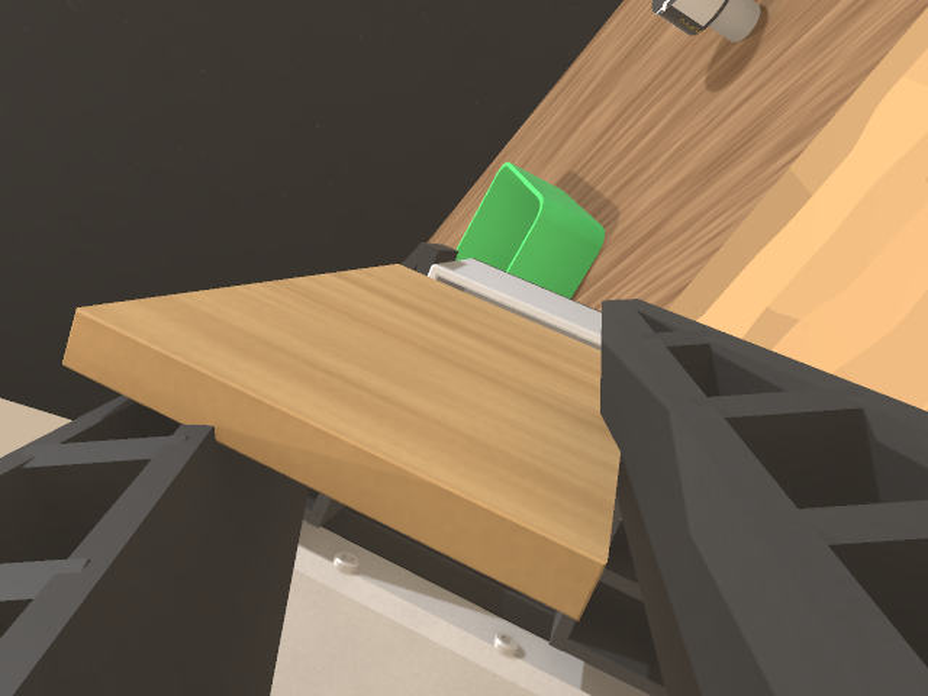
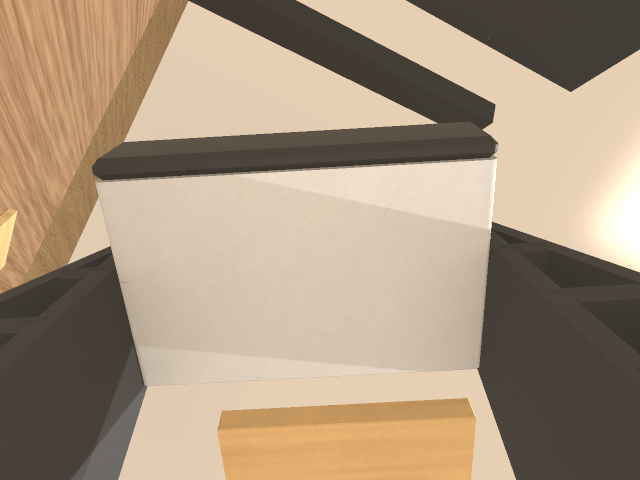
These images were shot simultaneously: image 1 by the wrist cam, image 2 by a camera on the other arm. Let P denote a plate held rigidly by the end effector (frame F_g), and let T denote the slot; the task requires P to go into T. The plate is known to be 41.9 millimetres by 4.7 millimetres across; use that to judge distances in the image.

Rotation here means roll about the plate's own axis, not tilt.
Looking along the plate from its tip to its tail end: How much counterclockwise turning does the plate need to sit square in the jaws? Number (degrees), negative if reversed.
-26
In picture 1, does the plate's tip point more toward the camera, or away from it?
away
